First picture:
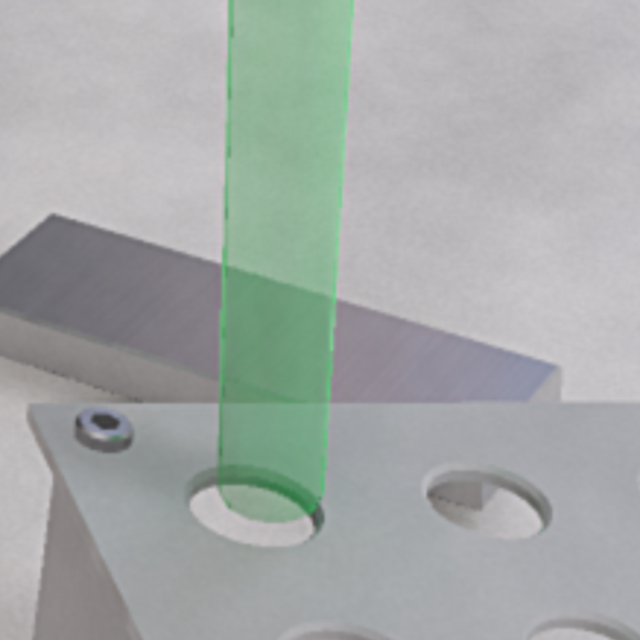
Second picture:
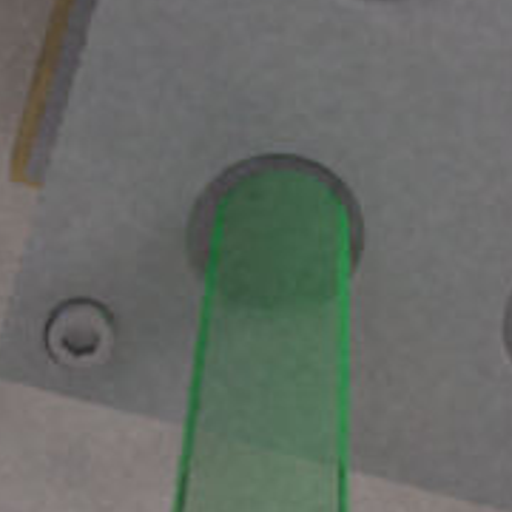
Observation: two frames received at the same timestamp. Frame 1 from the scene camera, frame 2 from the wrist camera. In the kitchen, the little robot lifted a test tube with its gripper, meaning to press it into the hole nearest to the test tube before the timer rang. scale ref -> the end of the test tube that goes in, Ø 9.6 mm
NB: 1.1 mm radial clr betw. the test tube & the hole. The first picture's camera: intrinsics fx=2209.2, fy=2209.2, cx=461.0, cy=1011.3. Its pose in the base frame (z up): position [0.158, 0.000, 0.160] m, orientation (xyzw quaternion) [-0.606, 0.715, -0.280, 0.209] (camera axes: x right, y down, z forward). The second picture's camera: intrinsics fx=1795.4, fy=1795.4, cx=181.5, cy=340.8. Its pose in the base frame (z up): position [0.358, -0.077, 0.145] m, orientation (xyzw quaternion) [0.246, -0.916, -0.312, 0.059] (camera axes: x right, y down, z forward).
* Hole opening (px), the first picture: [254, 505]
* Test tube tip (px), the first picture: [270, 497]
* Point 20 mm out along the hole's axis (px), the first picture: [295, 302]
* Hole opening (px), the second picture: [275, 238]
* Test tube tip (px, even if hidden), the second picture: [281, 224]
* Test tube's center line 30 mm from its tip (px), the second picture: [263, 470]
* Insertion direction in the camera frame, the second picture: [-0.02, -0.43, 0.90]
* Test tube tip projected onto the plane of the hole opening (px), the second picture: [280, 220]
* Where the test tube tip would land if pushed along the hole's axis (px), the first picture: [268, 504]
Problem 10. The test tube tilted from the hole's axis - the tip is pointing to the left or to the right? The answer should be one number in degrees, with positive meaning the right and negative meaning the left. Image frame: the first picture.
8
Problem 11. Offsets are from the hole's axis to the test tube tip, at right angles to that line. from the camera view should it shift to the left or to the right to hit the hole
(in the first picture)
to the left
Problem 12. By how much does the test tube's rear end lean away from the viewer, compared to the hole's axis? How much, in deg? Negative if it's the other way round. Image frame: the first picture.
0
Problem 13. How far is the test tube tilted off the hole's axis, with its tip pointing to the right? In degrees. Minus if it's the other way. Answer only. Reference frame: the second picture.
7
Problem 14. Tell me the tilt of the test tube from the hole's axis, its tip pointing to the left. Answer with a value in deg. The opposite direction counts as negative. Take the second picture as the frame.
-7
